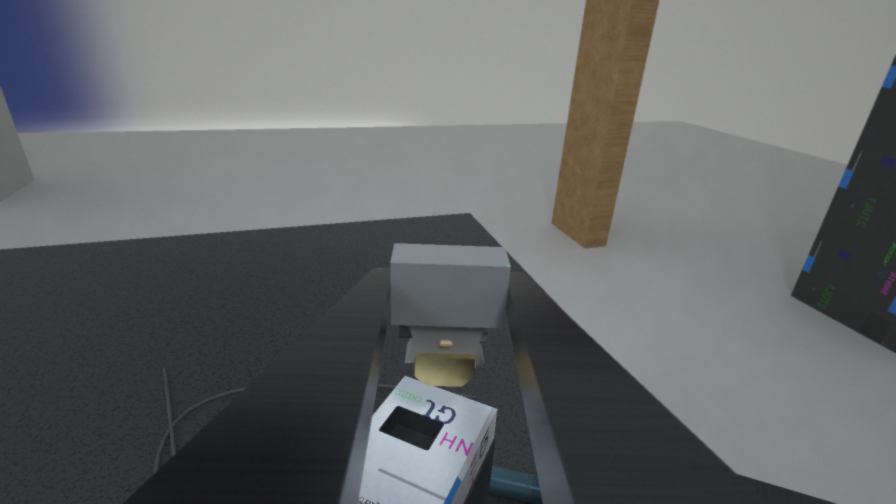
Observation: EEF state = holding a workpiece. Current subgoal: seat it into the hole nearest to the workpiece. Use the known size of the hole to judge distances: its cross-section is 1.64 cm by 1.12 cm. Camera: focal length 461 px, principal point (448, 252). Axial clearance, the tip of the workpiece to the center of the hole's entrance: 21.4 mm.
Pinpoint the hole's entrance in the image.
(411, 427)

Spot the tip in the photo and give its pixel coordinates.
(443, 377)

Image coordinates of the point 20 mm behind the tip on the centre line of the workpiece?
(446, 316)

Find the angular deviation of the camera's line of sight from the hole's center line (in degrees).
43

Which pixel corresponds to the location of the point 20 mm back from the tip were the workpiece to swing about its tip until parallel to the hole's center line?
(446, 315)

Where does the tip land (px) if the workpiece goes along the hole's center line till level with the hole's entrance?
(440, 434)

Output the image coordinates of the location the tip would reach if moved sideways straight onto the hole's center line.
(412, 370)

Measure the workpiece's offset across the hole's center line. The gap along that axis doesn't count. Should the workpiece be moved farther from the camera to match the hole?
Yes

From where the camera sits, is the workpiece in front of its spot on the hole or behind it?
in front

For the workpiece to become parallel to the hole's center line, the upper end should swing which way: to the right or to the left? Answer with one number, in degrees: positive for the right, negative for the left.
0

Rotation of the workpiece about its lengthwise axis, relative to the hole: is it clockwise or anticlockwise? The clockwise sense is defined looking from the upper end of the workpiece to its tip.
Anticlockwise

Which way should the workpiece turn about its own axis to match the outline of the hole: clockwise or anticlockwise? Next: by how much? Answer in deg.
25° clockwise

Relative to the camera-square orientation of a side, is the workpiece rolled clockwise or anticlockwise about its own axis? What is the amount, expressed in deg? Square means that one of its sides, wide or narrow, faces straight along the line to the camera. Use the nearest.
2° anticlockwise

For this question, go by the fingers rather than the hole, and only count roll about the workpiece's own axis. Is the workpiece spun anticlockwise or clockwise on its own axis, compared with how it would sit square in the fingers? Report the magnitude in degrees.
0°
